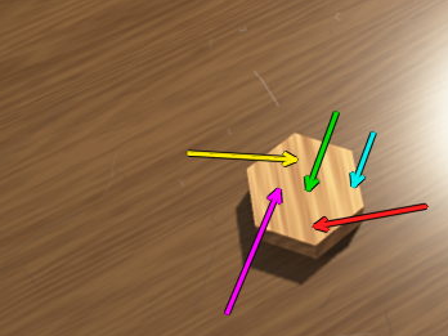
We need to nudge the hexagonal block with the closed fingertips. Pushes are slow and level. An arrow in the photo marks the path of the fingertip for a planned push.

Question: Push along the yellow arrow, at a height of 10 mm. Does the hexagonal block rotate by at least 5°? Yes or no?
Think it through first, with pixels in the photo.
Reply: The push goes from (188, 153) to (295, 159).
In the photo, it goes mostly right.
The center of mass is at (305, 195).
The push's line passes above the center of mass.
Pushing right, above the center of mass, turns it clockwise.
Answer: Yes
